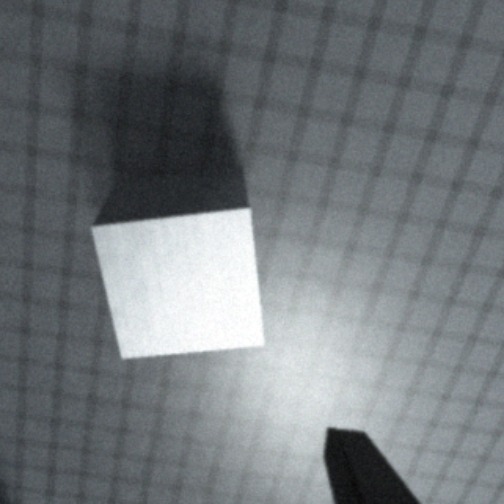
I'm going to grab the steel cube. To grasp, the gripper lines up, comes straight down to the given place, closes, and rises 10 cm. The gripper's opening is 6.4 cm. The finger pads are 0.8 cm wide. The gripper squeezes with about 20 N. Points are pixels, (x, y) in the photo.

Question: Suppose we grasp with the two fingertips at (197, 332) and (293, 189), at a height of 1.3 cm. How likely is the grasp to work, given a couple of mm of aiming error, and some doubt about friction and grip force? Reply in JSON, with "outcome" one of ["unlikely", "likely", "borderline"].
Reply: {"outcome": "unlikely"}
